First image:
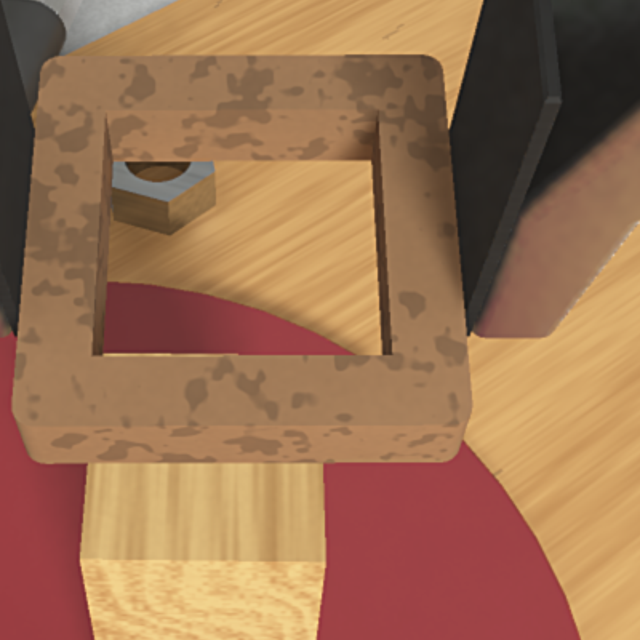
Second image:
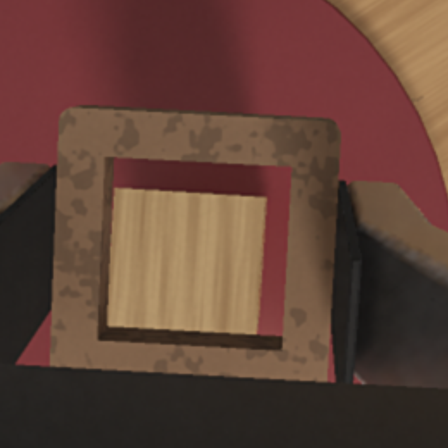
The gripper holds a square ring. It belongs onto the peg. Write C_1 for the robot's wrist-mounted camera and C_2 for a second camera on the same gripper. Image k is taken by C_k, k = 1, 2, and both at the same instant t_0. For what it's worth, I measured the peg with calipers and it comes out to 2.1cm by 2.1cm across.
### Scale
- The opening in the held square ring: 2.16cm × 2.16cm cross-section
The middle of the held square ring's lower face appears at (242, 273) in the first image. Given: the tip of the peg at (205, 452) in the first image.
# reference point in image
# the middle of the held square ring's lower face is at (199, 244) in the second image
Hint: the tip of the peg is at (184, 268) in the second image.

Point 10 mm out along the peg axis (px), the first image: (204, 393)
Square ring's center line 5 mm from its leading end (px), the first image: (242, 242)
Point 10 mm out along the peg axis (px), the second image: (178, 272)
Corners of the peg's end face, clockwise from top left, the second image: (114, 188), (264, 197), (255, 348), (104, 338)
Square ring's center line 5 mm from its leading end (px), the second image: (195, 250)
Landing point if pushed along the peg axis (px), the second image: (208, 238)
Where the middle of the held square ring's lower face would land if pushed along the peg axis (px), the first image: (240, 411)
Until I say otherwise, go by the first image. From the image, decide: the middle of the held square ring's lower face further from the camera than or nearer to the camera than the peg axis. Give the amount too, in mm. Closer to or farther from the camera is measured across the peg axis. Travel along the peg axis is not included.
4.3 mm further
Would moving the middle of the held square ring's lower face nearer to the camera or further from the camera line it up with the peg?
Nearer
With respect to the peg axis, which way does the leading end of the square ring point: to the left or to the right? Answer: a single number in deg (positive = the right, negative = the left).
1
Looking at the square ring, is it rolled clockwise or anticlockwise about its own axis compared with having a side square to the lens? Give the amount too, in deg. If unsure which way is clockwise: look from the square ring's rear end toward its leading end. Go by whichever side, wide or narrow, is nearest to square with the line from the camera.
1° clockwise
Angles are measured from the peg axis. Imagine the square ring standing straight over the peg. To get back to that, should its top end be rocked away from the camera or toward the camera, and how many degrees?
Away from the camera, 7 degrees.
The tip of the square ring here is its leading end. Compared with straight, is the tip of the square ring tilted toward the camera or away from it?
The tip is tilted 7° away from the camera.
